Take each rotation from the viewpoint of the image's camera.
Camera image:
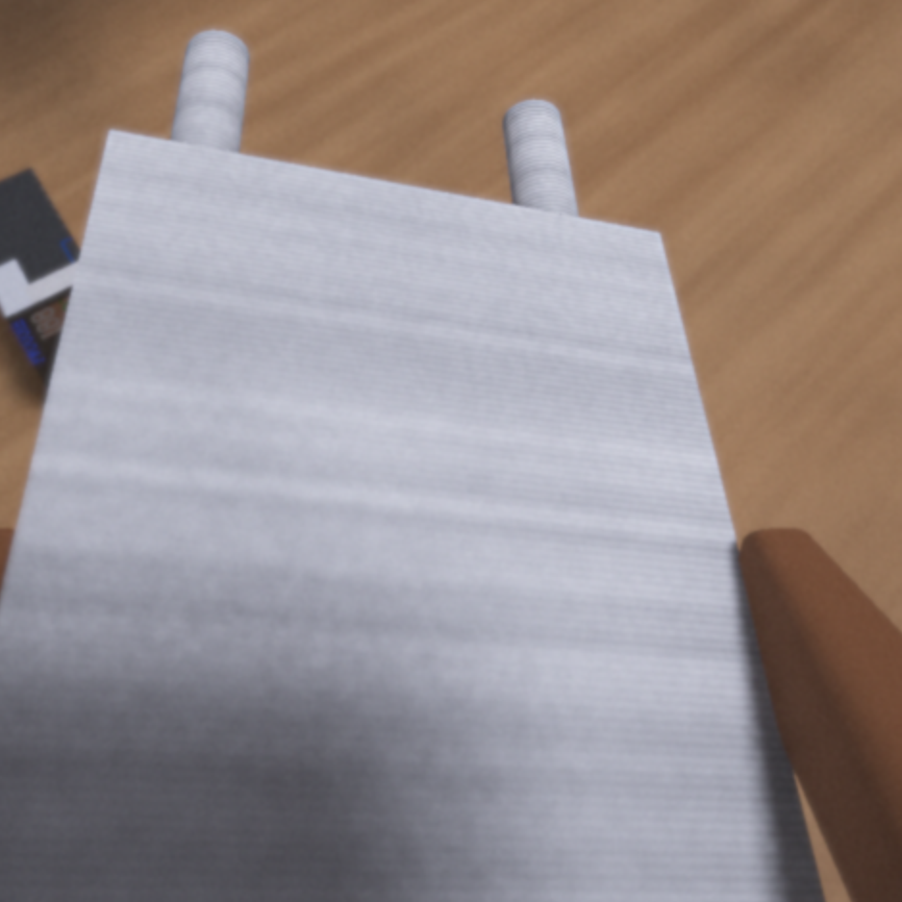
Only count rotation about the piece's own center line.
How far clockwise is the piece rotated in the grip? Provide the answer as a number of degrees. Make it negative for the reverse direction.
17
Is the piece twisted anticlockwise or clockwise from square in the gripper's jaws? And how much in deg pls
17 degrees clockwise
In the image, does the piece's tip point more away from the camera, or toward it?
away
